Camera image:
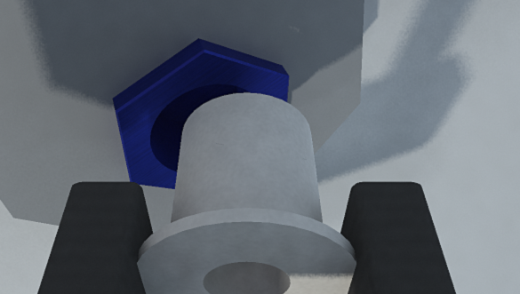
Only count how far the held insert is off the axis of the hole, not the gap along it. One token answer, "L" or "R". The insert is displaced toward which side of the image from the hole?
R
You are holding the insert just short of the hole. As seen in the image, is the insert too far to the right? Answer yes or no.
Yes
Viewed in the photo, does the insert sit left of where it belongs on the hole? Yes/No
No
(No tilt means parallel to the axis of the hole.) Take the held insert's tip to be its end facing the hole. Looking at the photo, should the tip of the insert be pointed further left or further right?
It should be pointed further left.
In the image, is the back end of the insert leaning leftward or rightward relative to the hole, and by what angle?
Leftward, 19°
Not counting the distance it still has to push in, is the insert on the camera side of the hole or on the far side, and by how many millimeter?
On the camera side, 4 mm.
